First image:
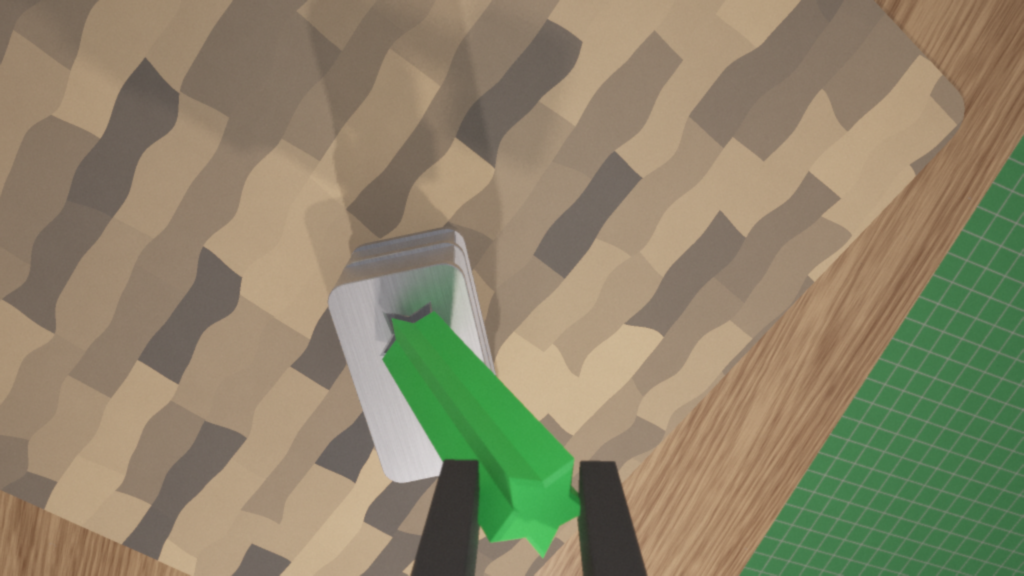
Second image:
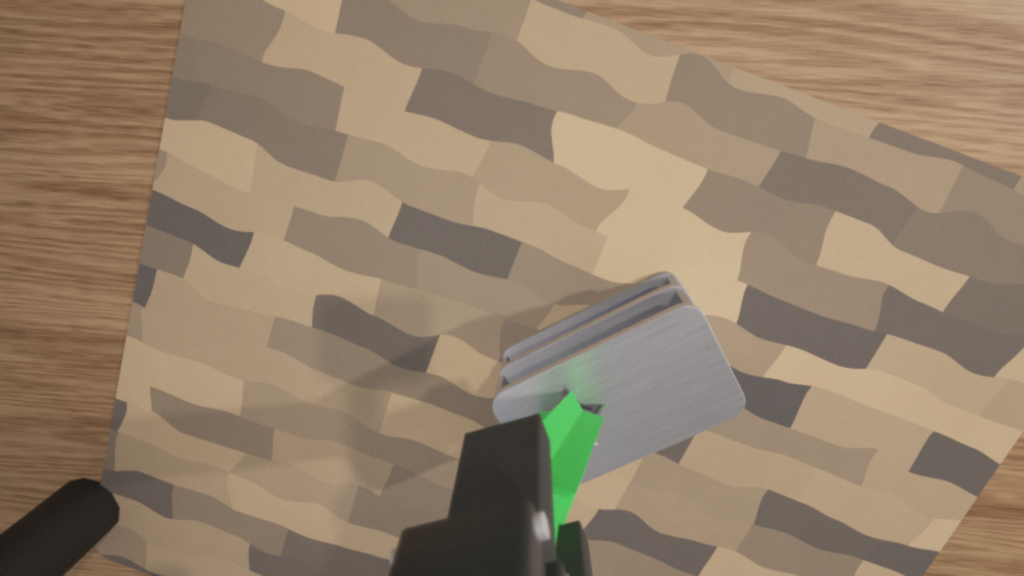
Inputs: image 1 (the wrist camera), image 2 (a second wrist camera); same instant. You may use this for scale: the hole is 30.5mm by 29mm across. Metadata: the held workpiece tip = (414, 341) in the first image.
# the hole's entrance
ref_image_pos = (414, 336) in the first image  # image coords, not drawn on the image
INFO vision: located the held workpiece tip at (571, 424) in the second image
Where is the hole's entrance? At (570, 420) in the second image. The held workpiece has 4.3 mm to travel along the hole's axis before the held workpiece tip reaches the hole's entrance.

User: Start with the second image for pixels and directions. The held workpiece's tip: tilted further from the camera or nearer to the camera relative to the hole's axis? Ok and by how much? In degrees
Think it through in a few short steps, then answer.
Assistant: Tip at (571, 424)
50 mm back along its center line: (555, 449)
If it were straight, that would be at (574, 492)
The difference has a component of 38.8 px nearer to the camera
At about 2.4 px/mm, that's 38.8 / 2.4 = 16.2 mm
Its rear end leans asin(16.2 / 50) = 19° that way, so its tip points further from the camera
Final answer: 19 degrees further
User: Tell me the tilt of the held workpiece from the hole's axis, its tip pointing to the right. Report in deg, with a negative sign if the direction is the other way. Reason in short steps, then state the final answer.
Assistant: Tip at (571, 424)
50 mm back along its center line: (555, 449)
If it were straight, that would be at (574, 492)
The difference has a component of 16.9 px to the left
At about 2.74 px/mm, that's 16.9 / 2.74 = 6.2 mm
Its rear end leans asin(6.2 / 50) = 7° that way, so its tip points to the right
Final answer: 7
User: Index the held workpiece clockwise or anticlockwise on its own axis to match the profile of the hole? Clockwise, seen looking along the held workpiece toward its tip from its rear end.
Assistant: anticlockwise
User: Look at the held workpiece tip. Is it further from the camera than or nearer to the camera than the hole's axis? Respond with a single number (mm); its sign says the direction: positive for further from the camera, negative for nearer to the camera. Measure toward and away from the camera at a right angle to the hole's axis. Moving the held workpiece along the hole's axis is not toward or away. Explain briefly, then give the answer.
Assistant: The second image: tip at (571, 424), hole at (570, 420)
The first image: tip at (414, 341), hole at (414, 336)
Let g be the gap along the axis, d the offset away from the second image's camera, and s the offset to the right in the second image
s ≈ 0.1 mm
In the second image it looks 1.9 mm out along the axis: 0.48 g + 0.88 d = 1.9
In the first image it looks 0.2 mm across the axis (right is positive): -1.0 d - 0.03 s = 0.2
Solving: g = 4.3 mm, d = -0.2 mm
Final answer: -0.2
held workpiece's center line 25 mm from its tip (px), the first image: (432, 364)
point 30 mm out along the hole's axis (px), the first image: (409, 369)
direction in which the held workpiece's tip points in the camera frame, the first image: [-0.41, -0.29, 0.86]
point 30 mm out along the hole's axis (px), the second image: (572, 456)
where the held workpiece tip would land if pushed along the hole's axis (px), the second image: (570, 420)
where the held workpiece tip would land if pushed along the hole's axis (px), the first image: (415, 336)
